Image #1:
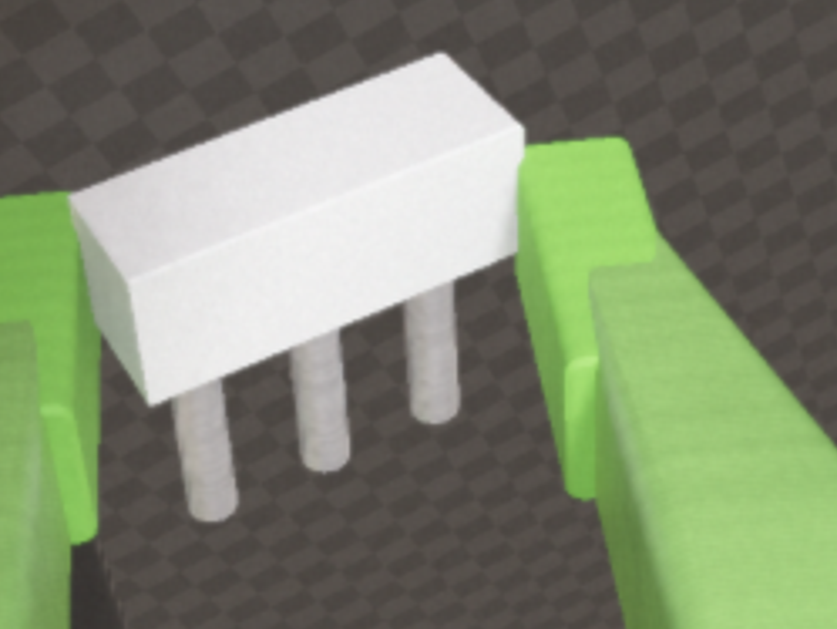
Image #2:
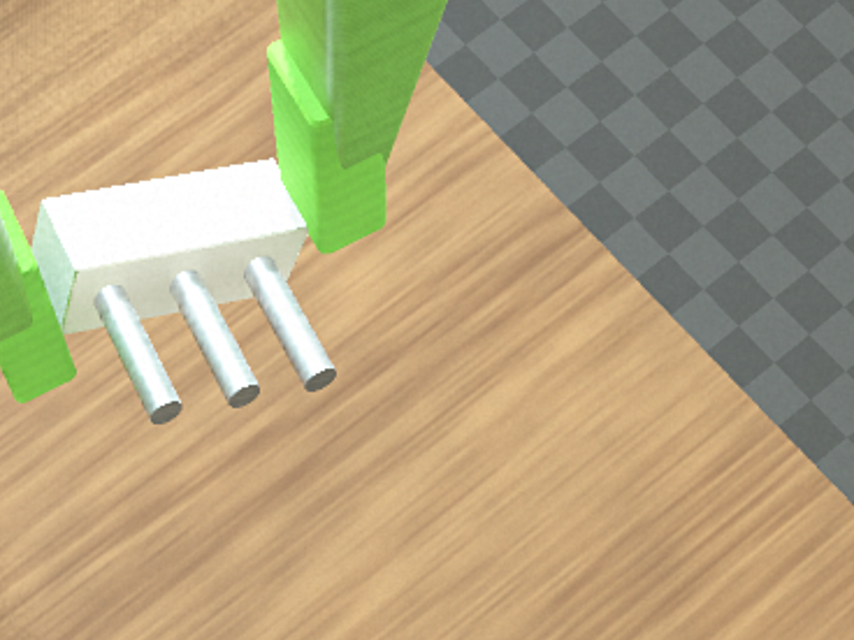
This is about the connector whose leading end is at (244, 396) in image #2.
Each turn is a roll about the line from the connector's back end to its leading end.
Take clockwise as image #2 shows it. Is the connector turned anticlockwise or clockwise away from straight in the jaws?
clockwise

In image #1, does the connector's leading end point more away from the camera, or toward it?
away
